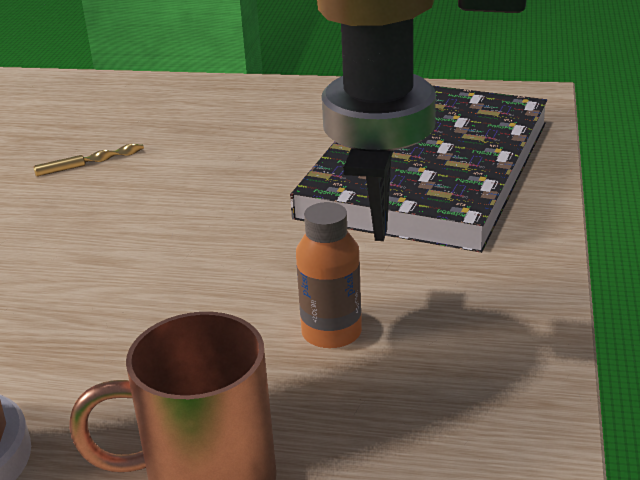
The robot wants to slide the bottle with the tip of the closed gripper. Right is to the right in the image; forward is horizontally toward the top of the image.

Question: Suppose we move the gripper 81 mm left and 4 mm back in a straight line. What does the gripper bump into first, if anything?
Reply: The bottle
